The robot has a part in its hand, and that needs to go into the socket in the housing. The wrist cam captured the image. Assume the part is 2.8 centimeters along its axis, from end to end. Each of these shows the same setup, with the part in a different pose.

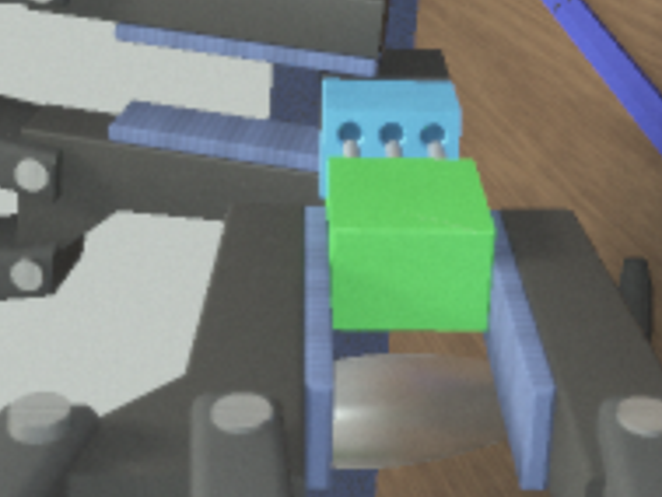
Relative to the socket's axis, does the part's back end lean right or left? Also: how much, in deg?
0 degrees
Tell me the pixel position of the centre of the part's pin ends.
(392,167)
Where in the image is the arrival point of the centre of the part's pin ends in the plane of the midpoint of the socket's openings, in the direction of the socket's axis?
(390,155)
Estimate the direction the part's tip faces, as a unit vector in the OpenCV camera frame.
[-0.05, -0.26, 0.96]
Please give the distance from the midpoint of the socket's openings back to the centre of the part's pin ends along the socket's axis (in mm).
4 mm

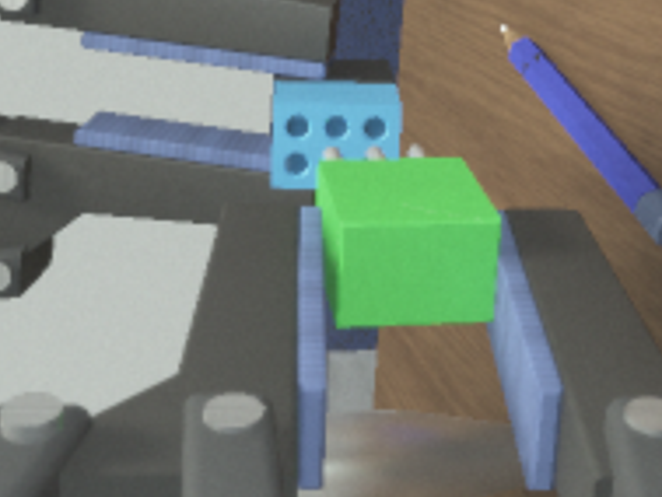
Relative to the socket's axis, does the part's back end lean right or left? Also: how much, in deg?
right, 6 degrees
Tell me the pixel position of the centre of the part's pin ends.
(373,173)
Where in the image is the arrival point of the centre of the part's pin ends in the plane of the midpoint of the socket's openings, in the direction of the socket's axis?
(367,135)
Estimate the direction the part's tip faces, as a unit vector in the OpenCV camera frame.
[-0.16, -0.21, 0.96]
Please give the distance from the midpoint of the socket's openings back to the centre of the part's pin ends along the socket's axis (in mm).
15 mm

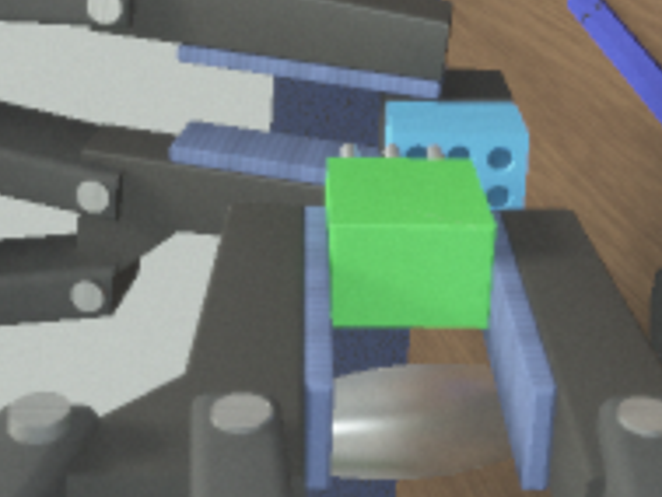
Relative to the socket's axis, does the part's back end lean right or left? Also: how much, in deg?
right, 1 degree
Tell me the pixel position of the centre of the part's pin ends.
(391,171)
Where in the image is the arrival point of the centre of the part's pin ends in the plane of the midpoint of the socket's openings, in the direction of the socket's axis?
(390,162)
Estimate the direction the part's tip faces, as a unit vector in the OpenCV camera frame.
[-0.06, -0.23, 0.97]
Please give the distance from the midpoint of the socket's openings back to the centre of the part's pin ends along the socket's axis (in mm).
3 mm

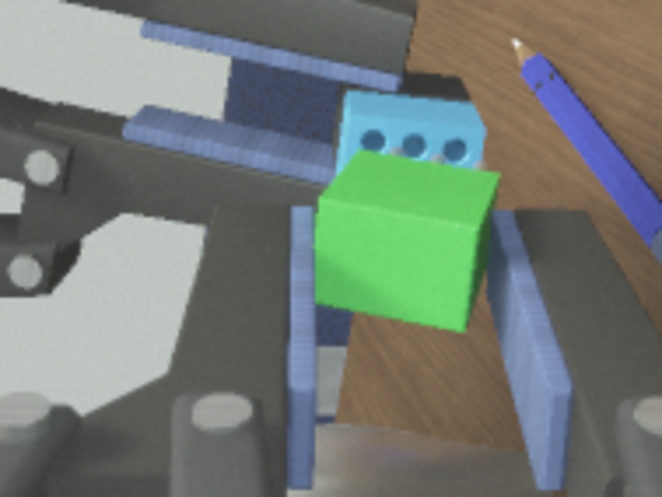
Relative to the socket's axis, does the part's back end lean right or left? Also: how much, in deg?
left, 14 degrees
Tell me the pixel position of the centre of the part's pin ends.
(436,181)
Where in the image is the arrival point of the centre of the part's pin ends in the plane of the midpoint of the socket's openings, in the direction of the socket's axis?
(433,171)
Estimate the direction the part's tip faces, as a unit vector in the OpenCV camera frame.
[0.20, -0.15, 0.97]
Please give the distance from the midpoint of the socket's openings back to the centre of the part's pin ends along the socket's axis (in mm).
4 mm

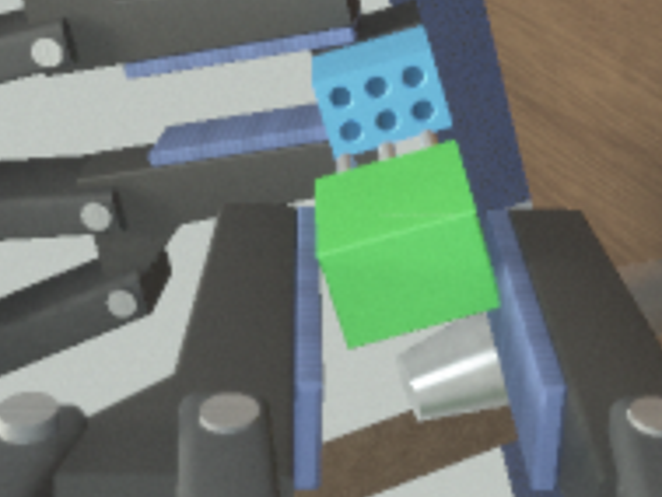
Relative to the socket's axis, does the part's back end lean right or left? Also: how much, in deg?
0 degrees
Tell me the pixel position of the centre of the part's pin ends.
(392,167)
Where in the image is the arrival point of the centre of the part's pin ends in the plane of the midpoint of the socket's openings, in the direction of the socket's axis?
(381,102)
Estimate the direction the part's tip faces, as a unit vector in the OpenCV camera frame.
[-0.05, -0.26, 0.96]
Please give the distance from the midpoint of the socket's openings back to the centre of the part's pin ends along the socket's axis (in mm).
22 mm
